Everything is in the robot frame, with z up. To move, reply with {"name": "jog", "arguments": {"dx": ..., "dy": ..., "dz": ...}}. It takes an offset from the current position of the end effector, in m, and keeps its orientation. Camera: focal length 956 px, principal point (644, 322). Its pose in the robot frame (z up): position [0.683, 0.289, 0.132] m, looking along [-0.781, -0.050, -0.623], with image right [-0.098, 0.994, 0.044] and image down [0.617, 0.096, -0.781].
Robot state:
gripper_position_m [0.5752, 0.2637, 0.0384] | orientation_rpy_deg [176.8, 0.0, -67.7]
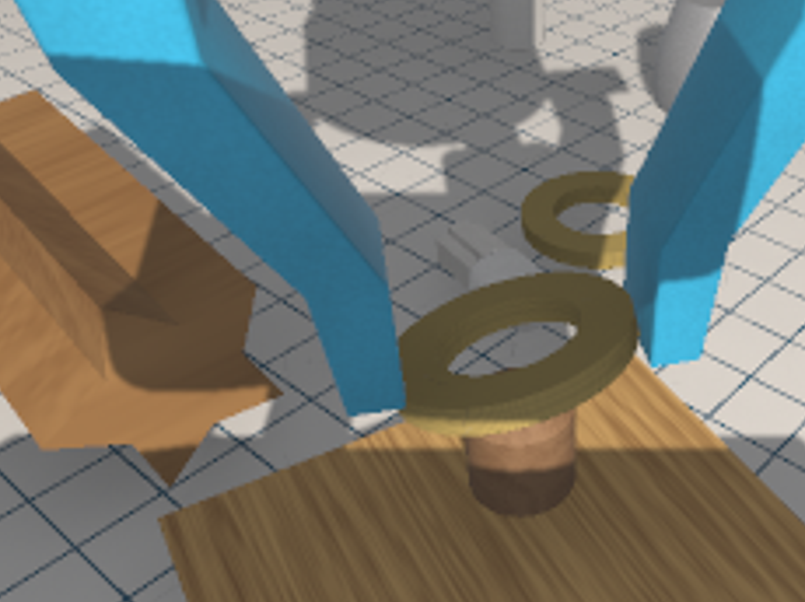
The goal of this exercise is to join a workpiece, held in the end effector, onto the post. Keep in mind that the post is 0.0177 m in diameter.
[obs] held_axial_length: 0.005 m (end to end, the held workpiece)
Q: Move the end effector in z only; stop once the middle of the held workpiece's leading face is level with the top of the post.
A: {"name": "jog", "arguments": {"dx": 0.0000, "dy": 0.0000, "dz": -0.0066}}
